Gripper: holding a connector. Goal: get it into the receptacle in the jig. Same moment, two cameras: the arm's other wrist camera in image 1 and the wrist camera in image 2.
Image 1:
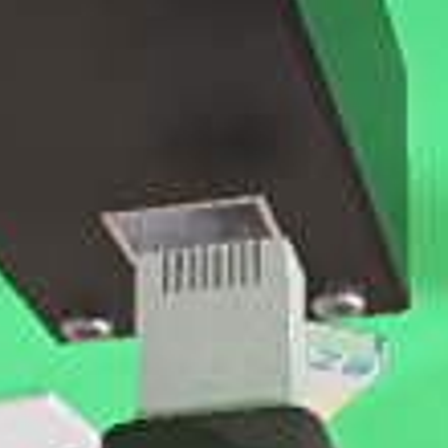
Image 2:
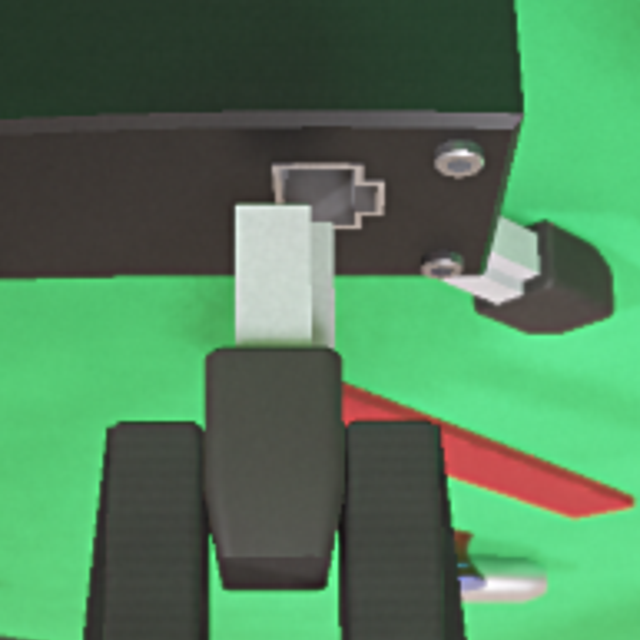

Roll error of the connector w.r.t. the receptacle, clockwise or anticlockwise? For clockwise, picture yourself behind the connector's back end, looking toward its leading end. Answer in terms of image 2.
clockwise
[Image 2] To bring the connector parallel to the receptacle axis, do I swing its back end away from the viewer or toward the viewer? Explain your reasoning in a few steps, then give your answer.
If it were straight, the connector would be seen about 63° from end-on
It's seen about 61° from end-on
Its back end leans 63 - 61 = 2° toward the viewer, so its leading end points away from the viewer
=> away
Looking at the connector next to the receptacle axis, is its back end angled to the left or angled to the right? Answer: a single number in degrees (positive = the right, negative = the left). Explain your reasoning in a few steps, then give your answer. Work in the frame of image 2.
Leading end at (272, 233)
30 mm back along its center line: (274, 541)
If it were straight, that would be at (265, 544)
The difference has a component of 8.4 px to the right
At about 11.55 px/mm, that's 8.4 / 11.55 = 0.7 mm
Its back end leans asin(0.7 / 30) = 1° that way, so its leading end points to the left
=> 1
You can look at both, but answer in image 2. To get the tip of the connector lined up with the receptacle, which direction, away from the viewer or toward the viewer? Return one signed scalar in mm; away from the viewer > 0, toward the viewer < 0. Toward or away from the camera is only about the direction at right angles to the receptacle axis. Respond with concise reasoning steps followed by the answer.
Image 2: leading end at (272, 233), receptacle at (318, 198)
Image 1: leading end at (221, 262), receptacle at (195, 231)
Let g be the gap along the axis, d the offset away from image 2's camera, and s the offset to the right in image 2
s ≈ -4.3 mm
In image 2 it looks 3.4 mm out along the axis: 0.88 g + 0.47 d + 0.01 s = 3.4
In image 1 it looks 2.1 mm across the axis (right is positive): -0.96 d + 0.27 s = 2.1
Solving: g = 5.7 mm, d = -3.4 mm
=> 3.4
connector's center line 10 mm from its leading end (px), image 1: (222, 379)
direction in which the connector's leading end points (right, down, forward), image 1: [0.00, -0.96, 0.28]
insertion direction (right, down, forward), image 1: [0.04, -0.95, 0.30]
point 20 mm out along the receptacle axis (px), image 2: (316, 388)
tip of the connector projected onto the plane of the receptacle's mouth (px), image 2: (274, 180)
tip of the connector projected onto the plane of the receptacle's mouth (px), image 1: (224, 200)
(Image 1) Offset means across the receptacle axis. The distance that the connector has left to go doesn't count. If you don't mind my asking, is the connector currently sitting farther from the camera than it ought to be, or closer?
closer
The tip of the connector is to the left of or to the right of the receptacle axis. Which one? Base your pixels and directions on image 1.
right
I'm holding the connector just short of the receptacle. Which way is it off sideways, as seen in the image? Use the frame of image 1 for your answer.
Right.
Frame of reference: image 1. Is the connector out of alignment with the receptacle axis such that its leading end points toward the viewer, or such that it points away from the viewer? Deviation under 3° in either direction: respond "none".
none
